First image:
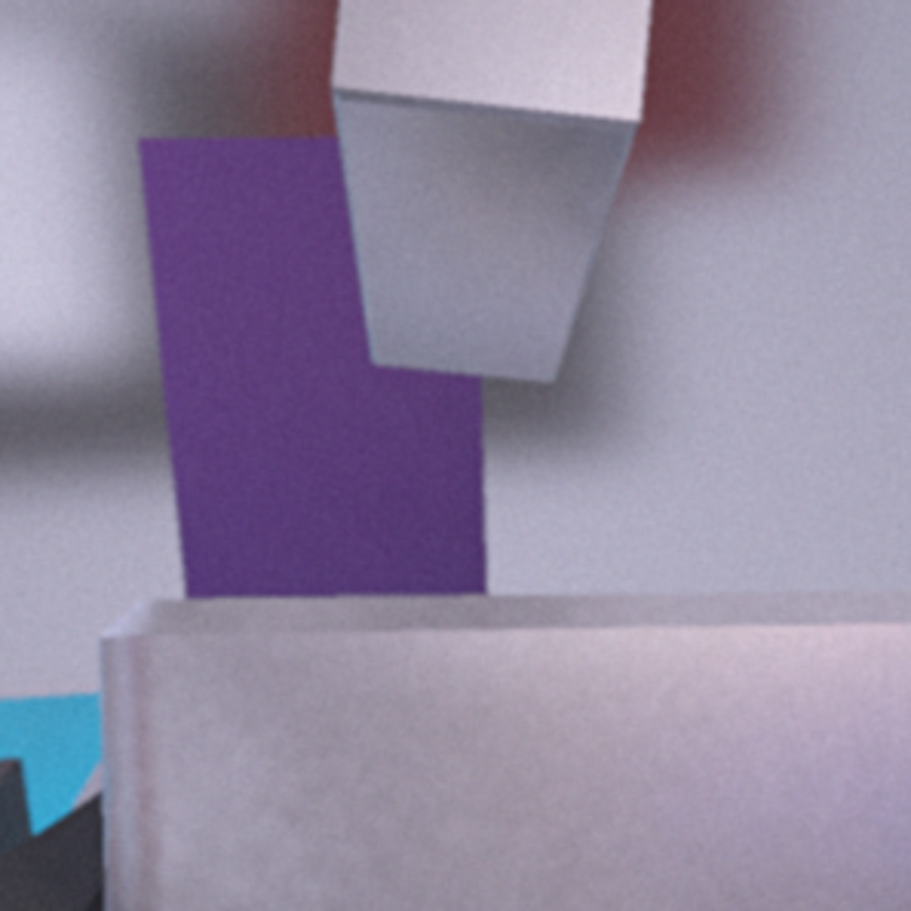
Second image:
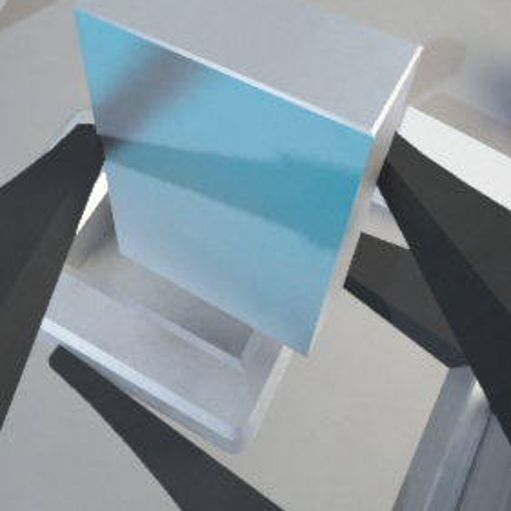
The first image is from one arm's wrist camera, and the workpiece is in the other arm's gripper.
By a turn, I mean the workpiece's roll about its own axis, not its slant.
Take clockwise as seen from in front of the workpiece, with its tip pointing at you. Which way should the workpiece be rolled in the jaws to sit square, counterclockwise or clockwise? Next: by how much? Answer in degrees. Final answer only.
Clockwise, 30°
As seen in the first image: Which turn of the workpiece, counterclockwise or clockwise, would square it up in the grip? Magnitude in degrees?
Clockwise, 30°
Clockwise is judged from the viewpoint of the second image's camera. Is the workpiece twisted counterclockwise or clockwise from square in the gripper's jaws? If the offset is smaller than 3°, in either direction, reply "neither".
Clockwise
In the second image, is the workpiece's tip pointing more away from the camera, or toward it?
Away
